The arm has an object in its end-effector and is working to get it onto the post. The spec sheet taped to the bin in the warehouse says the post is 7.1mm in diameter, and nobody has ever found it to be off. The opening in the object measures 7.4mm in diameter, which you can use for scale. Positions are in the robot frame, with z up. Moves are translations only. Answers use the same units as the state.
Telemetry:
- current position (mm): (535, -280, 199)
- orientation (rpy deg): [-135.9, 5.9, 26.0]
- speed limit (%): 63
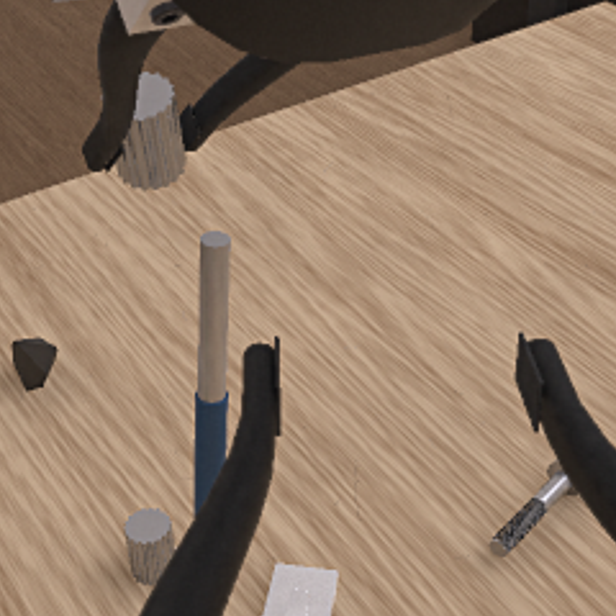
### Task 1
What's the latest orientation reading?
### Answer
[-135.9, 5.9, 26.0]

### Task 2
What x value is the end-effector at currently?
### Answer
535 mm
